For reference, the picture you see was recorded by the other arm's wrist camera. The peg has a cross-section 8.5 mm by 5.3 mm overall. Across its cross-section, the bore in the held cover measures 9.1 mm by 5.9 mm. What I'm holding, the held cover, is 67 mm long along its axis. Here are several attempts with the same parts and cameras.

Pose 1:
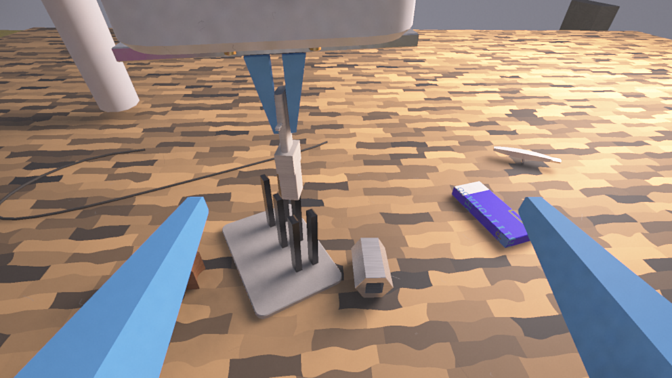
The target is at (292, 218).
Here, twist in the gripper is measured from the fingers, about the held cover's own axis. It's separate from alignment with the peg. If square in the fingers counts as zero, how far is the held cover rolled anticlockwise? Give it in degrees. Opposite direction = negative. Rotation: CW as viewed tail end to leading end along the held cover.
-15
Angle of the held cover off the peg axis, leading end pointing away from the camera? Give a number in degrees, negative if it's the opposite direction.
0
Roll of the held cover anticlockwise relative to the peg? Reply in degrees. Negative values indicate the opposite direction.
-37
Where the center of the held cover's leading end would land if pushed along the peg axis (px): (295, 222)
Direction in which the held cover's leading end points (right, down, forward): [0.01, 0.78, 0.62]

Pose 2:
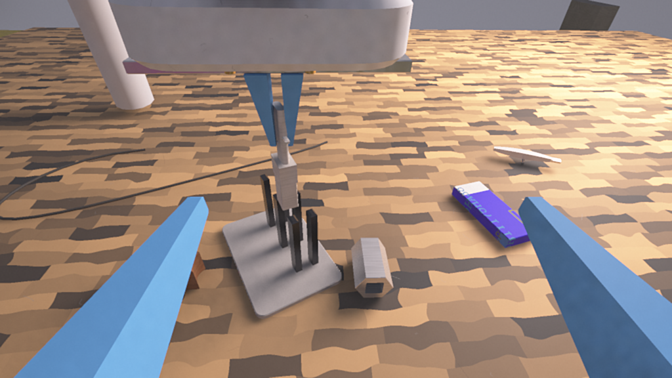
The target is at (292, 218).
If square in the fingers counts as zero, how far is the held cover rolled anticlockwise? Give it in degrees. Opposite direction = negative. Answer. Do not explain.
20
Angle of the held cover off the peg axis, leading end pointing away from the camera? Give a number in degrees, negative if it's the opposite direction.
0
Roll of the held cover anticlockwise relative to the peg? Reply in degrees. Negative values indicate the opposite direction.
-5
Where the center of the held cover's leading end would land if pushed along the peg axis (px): (289, 219)
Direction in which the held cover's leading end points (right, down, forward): [-0.02, 0.79, 0.61]

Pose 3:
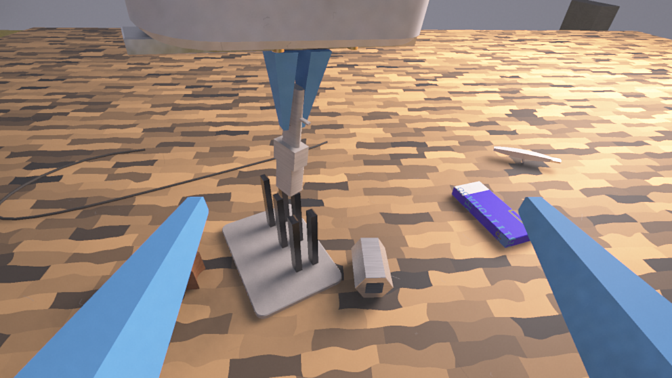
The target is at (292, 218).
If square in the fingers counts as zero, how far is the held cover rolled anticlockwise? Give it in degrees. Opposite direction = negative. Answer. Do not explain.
18
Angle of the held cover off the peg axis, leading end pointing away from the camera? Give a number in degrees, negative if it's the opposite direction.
3
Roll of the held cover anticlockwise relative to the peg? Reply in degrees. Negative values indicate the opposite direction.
18
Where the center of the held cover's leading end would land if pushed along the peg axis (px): (291, 221)
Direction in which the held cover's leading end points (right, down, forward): [-0.13, 0.76, 0.64]

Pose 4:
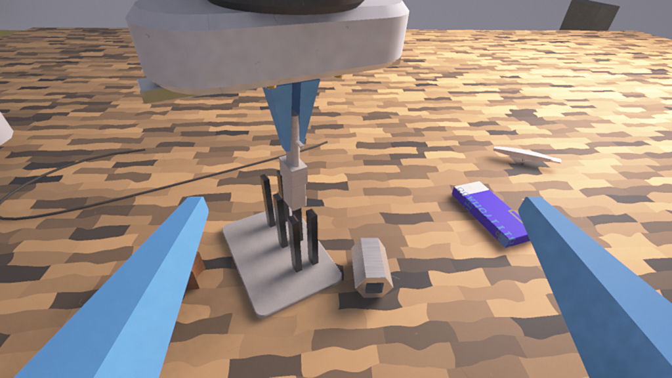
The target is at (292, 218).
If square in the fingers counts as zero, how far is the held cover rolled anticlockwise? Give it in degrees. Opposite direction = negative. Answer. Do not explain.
3
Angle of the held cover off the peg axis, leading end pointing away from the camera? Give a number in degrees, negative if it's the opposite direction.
2
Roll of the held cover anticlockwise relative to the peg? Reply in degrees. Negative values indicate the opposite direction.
3
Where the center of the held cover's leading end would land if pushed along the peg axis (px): (295, 215)
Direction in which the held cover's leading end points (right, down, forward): [-0.05, 0.77, 0.63]

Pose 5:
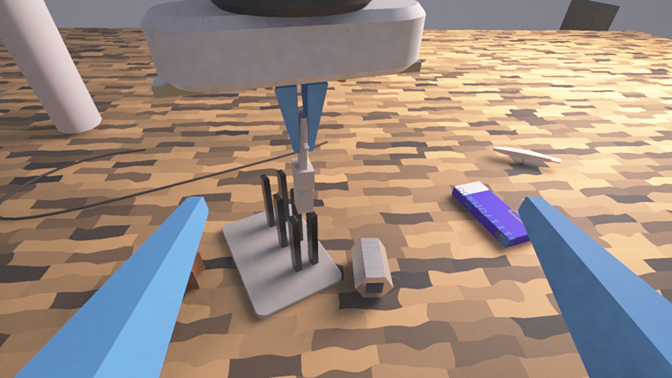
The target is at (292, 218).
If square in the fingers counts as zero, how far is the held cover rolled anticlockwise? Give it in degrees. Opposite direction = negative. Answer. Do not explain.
0
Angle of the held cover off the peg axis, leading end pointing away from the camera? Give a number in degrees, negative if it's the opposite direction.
-1
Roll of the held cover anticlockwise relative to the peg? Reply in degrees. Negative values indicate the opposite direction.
-12
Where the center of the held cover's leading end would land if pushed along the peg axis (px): (304, 217)
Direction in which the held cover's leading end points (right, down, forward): [-0.05, 0.80, 0.59]

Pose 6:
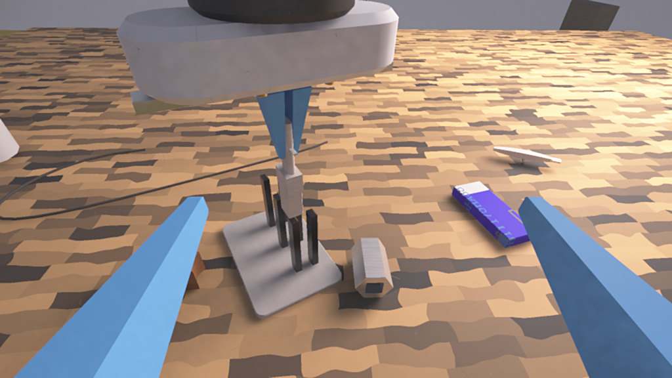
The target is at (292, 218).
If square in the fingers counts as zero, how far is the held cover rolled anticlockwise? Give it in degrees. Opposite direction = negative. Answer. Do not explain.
0
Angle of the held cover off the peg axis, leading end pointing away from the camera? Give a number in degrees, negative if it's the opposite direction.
0
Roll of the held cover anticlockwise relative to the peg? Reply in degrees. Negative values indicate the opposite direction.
0
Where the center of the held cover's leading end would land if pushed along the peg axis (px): (292, 218)
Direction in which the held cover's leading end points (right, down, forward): [-0.02, 0.79, 0.61]

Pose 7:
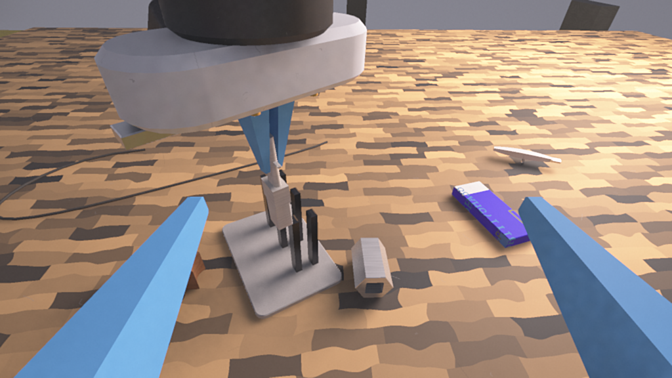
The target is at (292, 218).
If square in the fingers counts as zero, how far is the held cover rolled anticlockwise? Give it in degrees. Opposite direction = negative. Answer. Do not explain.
-11
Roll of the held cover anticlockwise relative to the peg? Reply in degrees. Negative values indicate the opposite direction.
4
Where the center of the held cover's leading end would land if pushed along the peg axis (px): (281, 222)
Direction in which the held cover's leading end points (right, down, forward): [0.03, 0.79, 0.62]

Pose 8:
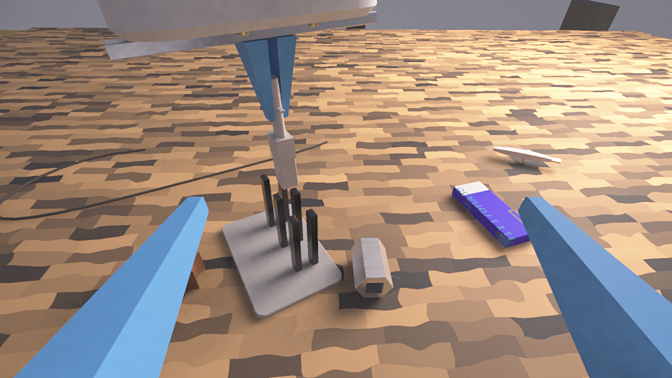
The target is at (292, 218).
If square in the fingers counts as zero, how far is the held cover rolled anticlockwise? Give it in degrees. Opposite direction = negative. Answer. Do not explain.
-7
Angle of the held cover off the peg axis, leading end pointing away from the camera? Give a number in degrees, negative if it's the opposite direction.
-4
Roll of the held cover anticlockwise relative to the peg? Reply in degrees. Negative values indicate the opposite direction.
-2
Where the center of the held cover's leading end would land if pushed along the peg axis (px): (290, 215)
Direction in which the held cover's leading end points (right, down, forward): [0.05, 0.83, 0.56]
